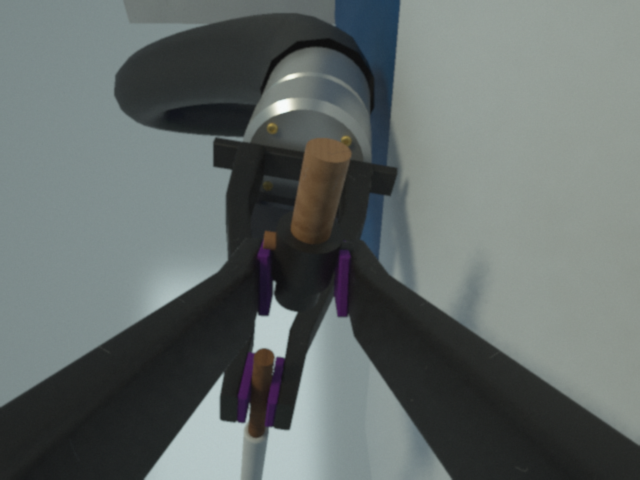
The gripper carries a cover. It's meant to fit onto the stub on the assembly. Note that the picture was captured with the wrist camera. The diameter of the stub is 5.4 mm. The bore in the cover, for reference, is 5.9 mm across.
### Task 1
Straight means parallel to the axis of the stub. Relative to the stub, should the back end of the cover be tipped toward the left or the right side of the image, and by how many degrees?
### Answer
Toward the left side, 2 degrees
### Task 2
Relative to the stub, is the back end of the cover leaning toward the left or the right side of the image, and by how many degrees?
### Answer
Toward the right side, 2 degrees
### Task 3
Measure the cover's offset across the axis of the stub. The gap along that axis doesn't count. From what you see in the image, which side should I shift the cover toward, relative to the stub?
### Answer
The left
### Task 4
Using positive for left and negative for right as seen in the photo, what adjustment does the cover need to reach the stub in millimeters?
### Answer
+5.9 mm
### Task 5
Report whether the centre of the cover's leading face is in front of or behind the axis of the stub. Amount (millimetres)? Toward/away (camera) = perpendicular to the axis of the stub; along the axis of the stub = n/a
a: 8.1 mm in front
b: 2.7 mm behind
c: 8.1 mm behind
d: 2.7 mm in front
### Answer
c
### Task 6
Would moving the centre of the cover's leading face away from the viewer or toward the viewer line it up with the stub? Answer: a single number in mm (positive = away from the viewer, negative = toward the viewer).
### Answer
-8.1
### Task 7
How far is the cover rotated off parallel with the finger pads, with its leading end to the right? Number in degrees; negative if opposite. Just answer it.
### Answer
-8
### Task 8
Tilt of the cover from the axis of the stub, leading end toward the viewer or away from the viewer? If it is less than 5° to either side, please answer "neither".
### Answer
neither
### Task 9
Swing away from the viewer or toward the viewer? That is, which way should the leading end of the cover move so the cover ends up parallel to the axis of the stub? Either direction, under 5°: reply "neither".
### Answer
neither
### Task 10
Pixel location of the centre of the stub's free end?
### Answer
[264, 356]
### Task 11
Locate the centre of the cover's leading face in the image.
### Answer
[296, 295]
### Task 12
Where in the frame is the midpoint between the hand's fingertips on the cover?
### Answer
[304, 266]
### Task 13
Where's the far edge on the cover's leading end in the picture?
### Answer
[297, 279]
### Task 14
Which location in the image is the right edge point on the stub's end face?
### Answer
[274, 358]
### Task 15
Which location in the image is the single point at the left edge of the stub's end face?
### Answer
[253, 355]
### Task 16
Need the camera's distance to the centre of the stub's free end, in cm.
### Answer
12.4 cm
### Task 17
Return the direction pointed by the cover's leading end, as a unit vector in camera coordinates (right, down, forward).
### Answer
[-0.18, 0.74, 0.65]
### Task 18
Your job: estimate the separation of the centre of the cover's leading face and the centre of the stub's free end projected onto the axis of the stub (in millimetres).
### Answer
16.2 mm
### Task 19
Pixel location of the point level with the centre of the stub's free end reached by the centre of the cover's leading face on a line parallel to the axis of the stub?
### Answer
[289, 334]
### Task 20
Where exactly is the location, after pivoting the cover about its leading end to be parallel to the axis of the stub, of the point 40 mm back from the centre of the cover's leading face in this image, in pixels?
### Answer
[318, 159]
